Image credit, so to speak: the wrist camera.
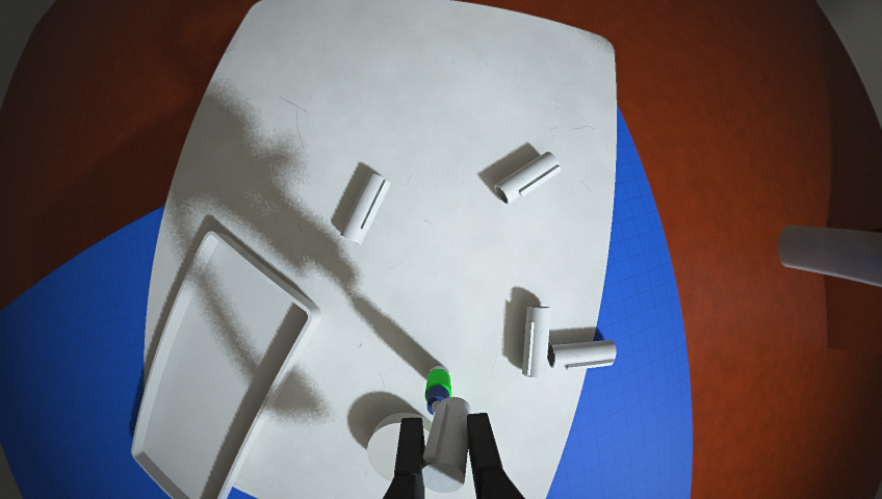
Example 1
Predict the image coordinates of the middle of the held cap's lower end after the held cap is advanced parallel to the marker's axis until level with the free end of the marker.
(454, 407)
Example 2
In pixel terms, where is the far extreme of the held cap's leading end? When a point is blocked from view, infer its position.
(455, 423)
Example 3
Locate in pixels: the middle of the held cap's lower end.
(454, 410)
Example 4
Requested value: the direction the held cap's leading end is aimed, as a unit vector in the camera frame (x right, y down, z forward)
[0.13, -0.10, 0.99]
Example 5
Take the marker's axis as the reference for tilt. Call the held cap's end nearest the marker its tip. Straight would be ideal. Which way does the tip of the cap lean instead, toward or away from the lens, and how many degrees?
Toward the lens, 12°
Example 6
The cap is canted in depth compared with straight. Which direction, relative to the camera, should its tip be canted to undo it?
Away from the camera
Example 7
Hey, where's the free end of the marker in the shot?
(437, 414)
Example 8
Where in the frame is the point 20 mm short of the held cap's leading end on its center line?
(449, 439)
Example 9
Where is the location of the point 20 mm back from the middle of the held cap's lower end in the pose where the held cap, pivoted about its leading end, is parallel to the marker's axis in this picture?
(456, 430)
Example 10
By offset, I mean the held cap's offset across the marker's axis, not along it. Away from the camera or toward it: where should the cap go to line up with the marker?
Away from it
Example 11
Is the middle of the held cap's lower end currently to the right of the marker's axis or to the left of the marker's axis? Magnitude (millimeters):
Right, 7.2 mm
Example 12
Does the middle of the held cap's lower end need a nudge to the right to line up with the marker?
No
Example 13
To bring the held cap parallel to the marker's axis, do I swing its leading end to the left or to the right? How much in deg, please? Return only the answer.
Left, 7°
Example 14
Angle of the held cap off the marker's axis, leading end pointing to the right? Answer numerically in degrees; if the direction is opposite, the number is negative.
7
